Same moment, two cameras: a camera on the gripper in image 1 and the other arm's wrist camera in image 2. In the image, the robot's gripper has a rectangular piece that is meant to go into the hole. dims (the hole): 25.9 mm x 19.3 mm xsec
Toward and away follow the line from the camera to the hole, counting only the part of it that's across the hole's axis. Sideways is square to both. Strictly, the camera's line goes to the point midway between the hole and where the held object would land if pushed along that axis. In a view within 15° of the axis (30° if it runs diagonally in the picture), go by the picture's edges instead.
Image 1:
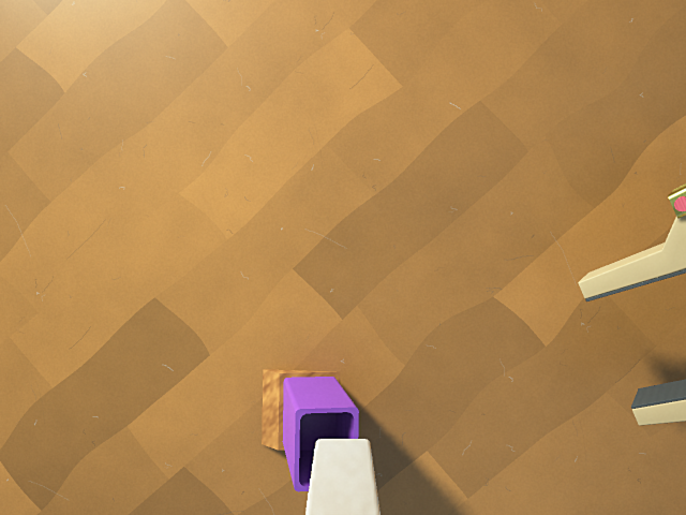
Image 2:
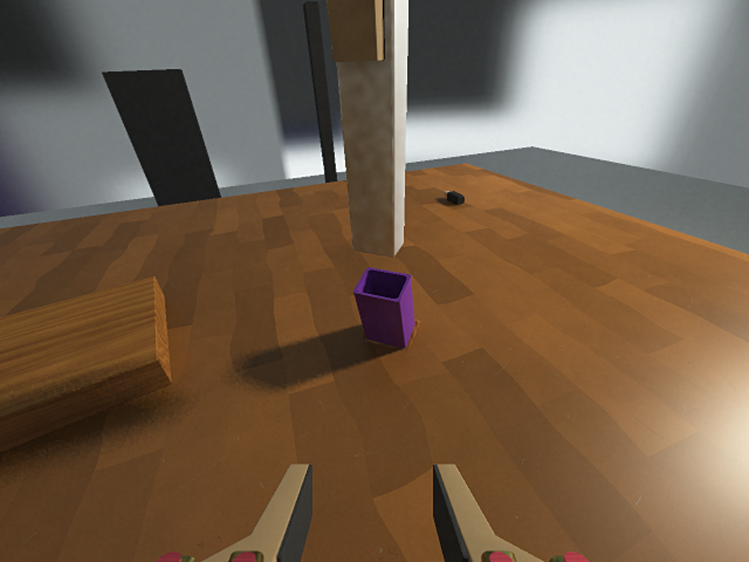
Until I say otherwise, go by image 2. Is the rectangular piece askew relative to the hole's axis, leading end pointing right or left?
Left
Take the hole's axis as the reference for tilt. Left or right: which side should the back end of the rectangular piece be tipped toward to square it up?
Left
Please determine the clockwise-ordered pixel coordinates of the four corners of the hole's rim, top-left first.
(368, 269), (408, 276), (397, 299), (356, 291)
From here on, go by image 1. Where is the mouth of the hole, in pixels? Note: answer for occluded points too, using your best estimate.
(326, 449)
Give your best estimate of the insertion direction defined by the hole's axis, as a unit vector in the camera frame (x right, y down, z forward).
[-0.18, -0.04, 0.98]
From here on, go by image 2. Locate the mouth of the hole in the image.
(382, 283)
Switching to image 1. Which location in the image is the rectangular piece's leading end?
(343, 476)
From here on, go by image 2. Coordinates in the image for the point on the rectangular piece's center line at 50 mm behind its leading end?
(375, 146)
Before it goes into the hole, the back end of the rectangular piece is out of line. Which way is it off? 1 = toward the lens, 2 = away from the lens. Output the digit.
2
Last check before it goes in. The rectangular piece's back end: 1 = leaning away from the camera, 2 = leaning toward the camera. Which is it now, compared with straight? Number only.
1
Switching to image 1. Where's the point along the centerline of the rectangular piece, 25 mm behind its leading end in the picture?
(343, 510)
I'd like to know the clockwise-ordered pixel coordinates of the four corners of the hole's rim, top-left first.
(300, 413), (354, 411), (352, 483), (298, 487)
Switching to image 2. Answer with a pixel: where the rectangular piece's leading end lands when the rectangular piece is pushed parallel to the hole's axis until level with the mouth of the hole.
(384, 284)
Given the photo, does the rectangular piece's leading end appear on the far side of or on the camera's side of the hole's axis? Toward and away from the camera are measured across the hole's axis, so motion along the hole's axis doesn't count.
Camera's side
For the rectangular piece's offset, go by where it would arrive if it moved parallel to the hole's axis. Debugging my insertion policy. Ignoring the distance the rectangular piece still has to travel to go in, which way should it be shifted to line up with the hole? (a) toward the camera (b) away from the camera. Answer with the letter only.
b
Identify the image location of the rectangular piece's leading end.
(378, 247)
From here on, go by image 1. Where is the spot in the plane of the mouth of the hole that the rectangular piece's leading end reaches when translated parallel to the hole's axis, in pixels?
(328, 444)
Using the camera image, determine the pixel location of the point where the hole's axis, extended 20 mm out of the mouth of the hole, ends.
(336, 471)
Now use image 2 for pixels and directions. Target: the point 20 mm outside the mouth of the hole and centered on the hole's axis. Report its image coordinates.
(377, 258)
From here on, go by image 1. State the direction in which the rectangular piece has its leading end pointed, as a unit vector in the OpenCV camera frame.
[0.00, 0.00, 1.00]
